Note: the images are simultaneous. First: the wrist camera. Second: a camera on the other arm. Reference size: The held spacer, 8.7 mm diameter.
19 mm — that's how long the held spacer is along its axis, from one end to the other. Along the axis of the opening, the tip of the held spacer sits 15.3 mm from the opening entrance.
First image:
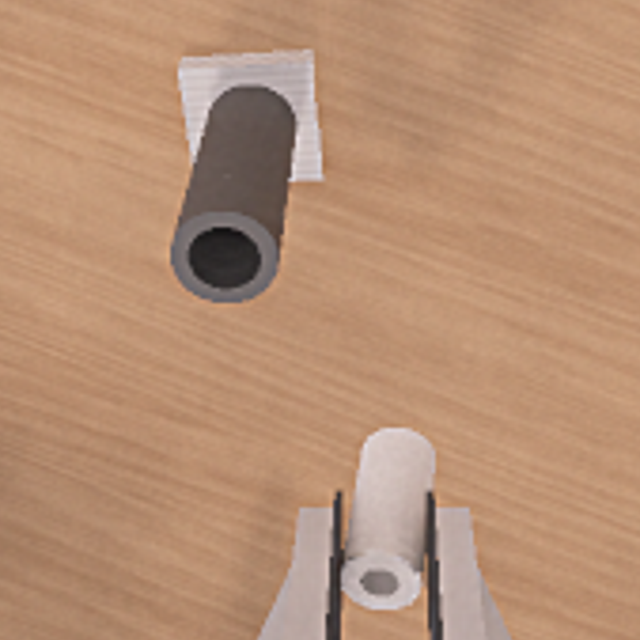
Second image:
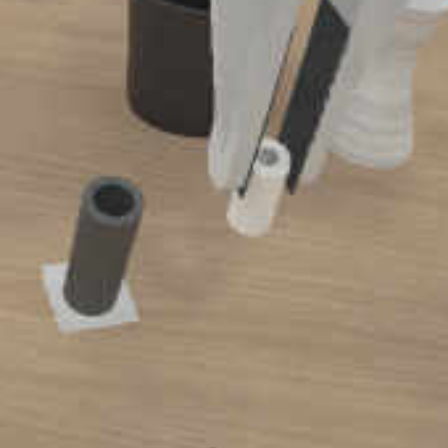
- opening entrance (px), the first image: [224, 258]
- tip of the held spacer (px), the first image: [399, 456]
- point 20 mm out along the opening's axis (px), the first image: [203, 358]
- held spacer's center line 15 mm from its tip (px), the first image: [384, 553]
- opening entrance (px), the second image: [113, 200]
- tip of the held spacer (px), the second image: [249, 216]
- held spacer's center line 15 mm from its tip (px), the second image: [263, 170]
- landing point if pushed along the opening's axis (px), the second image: [229, 261]
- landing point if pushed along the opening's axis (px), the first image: [397, 375]

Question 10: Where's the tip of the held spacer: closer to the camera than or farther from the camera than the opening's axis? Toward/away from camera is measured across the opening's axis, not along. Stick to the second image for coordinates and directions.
closer

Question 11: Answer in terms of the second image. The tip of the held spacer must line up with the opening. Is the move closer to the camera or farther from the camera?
farther

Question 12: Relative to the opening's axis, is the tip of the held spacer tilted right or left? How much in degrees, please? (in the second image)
right, 4.9 deg

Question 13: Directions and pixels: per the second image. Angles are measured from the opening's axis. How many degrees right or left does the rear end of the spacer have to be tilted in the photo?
4.9° right.

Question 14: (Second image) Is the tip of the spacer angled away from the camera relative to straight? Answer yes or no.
yes

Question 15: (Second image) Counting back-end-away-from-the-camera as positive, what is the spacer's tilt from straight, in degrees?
-5.1 degrees

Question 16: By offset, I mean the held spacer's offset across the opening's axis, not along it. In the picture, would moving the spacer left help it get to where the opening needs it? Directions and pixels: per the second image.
Yes

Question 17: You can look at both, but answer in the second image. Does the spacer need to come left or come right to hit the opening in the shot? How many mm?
Left, 27.0 mm
